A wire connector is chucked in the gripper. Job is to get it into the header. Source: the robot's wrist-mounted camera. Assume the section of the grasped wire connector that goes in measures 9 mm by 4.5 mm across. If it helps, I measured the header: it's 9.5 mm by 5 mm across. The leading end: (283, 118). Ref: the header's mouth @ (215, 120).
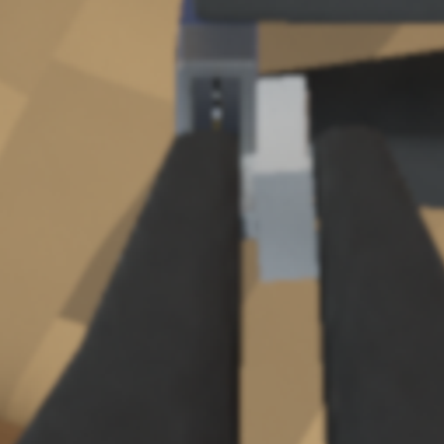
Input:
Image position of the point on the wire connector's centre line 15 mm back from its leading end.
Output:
(285, 201)
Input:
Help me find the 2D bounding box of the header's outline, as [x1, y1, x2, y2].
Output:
[189, 76, 242, 164]
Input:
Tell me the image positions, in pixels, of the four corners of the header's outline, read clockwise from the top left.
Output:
(189, 76), (241, 76), (242, 164), (190, 164)
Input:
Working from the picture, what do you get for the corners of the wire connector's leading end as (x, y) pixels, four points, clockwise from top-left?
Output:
(257, 78), (304, 74), (309, 158), (263, 161)
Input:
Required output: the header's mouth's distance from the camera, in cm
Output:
16.3 cm
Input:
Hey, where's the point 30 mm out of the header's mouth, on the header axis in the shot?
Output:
(204, 303)
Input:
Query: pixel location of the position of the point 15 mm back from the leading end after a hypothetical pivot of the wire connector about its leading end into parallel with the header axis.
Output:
(285, 201)
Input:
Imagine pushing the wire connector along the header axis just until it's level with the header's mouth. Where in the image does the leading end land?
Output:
(283, 113)
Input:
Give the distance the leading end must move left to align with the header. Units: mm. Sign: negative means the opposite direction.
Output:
6.5
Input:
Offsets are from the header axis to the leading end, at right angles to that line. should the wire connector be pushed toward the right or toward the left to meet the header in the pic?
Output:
toward the left
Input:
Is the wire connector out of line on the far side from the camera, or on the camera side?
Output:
On the camera side, 0.9 mm.
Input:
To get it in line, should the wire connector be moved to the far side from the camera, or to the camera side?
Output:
To the far side from the camera, 0.9 mm.
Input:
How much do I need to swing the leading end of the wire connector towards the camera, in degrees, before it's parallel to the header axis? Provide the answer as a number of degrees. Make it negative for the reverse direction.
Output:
0
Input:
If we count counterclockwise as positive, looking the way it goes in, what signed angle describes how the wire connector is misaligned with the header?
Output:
4°
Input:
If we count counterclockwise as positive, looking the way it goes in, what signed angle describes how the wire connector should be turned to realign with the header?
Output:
-4°
